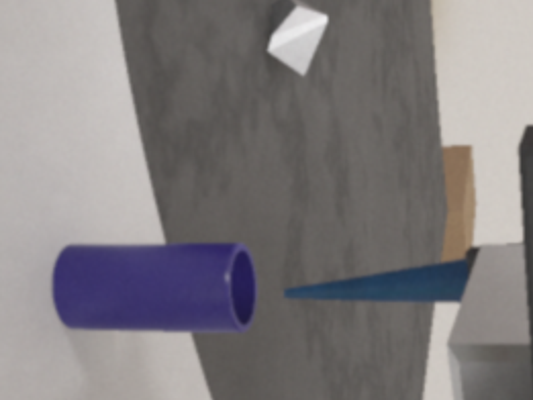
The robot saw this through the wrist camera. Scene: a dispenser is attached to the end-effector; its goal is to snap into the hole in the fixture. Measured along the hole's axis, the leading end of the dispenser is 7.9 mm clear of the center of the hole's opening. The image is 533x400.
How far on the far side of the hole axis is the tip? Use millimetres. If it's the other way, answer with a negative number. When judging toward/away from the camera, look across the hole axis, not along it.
-2
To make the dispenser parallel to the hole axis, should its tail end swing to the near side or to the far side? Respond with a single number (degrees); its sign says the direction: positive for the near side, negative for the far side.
8.4
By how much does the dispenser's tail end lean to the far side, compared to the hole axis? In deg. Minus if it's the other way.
8.4
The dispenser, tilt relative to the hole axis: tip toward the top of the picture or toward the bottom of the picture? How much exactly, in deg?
down, 2.8 degrees
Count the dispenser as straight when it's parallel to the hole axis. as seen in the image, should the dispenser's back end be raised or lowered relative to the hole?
it should be lowered.
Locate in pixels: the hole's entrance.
[243, 287]
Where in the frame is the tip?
[284, 293]
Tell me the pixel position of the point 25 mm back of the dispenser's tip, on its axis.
[432, 283]
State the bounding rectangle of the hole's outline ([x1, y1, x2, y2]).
[230, 249, 255, 325]
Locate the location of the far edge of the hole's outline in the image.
[255, 287]
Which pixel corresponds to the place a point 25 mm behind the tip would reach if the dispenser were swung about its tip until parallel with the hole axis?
[432, 290]
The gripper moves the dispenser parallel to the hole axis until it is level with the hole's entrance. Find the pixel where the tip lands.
[239, 293]
